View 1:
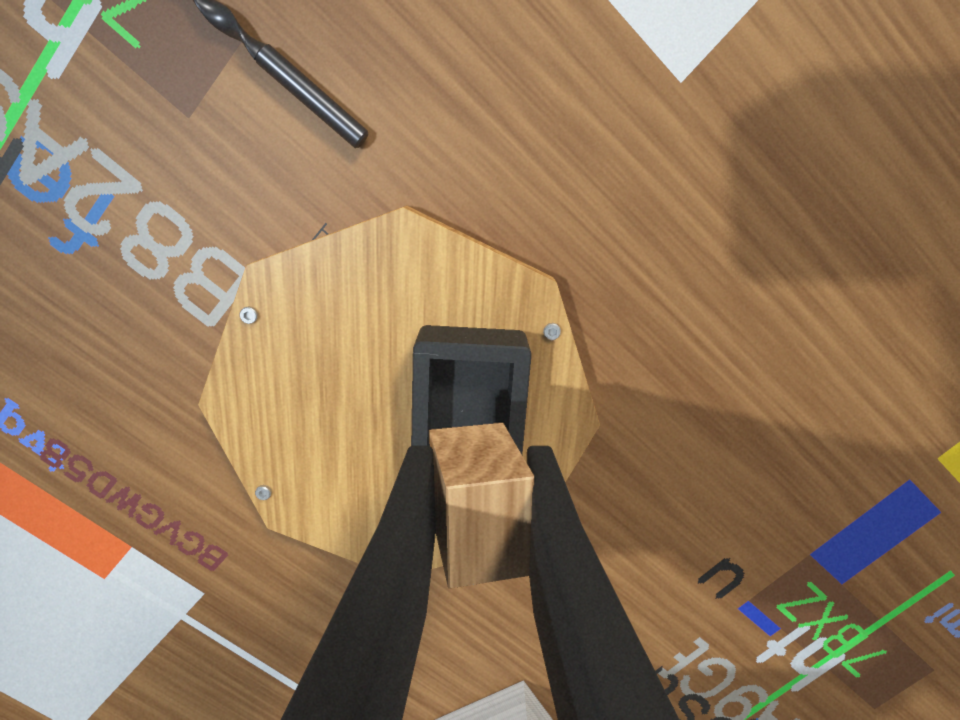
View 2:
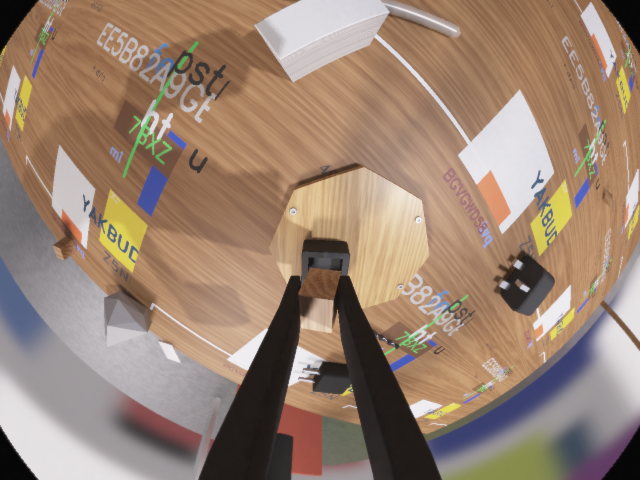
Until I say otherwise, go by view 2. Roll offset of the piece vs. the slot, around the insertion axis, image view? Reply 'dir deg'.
ccw 3
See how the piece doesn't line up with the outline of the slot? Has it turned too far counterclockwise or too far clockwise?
counterclockwise
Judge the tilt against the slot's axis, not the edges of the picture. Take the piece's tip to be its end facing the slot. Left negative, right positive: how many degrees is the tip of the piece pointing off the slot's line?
12°
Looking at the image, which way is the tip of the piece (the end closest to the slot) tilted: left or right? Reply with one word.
right
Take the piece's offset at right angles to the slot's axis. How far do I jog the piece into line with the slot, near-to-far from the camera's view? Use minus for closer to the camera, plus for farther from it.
+6 mm
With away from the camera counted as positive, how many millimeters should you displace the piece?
6 mm
